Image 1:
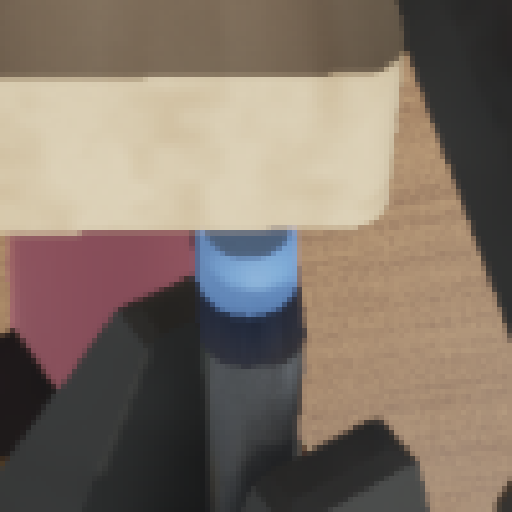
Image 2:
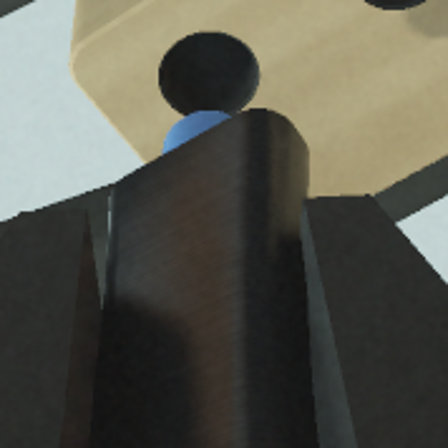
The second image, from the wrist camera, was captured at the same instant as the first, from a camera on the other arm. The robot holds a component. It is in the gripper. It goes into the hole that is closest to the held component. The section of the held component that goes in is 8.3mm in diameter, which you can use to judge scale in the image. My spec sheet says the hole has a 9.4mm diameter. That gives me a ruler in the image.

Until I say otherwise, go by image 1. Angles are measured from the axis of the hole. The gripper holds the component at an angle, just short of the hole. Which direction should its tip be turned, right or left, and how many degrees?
Right, 2 degrees
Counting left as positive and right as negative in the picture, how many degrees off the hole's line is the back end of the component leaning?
-2°
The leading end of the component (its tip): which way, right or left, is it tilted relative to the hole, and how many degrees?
Left, 2°
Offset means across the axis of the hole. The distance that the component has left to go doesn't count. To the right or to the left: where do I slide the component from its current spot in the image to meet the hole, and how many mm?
To the left, 0.8 mm
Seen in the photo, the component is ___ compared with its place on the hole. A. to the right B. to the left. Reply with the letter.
A
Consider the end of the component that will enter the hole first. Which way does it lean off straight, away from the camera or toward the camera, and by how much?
Away from the camera, 3°
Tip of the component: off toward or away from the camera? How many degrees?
Away, 3°
